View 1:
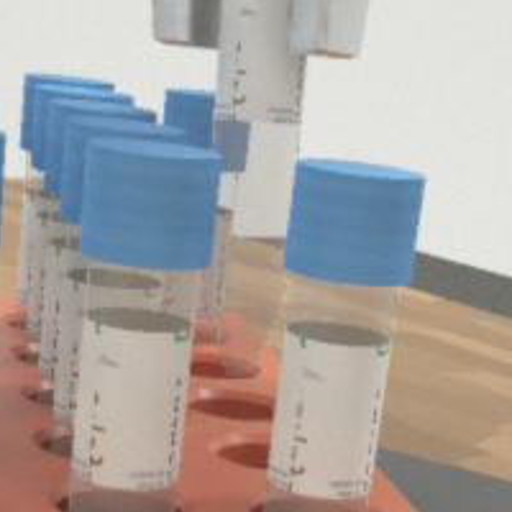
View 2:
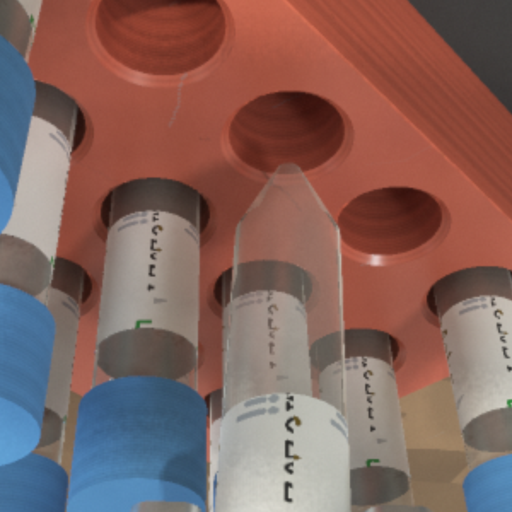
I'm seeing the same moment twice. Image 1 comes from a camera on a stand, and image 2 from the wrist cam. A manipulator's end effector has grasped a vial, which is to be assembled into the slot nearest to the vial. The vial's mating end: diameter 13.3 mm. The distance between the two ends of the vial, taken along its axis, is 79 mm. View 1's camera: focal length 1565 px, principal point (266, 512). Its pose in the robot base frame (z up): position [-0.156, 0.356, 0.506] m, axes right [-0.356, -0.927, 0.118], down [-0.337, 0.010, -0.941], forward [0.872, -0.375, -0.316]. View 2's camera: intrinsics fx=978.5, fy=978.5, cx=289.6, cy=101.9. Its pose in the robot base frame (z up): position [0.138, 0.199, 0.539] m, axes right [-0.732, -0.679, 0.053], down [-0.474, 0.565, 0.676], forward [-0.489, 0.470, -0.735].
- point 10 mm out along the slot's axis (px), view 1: (244, 343)
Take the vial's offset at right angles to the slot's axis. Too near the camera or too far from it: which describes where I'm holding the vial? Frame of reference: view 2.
Too far from it.
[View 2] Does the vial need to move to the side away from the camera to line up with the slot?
No
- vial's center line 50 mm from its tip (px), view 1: (263, 47)
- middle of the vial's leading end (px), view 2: (288, 171)
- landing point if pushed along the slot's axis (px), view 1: (234, 405)
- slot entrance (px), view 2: (287, 140)
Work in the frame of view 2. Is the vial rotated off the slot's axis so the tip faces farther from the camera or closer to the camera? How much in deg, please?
farther, 3 degrees
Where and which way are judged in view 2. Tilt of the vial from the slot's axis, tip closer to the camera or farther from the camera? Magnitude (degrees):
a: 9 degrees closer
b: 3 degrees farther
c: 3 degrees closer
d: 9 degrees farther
b
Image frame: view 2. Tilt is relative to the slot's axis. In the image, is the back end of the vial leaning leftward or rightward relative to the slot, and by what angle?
Leftward, 4°
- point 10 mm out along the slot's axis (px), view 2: (291, 193)
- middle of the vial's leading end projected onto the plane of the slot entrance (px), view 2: (286, 145)
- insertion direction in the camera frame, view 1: [-0.12, 0.94, 0.32]
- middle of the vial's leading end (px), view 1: (237, 375)
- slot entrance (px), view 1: (237, 404)
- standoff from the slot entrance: 0.0050 m
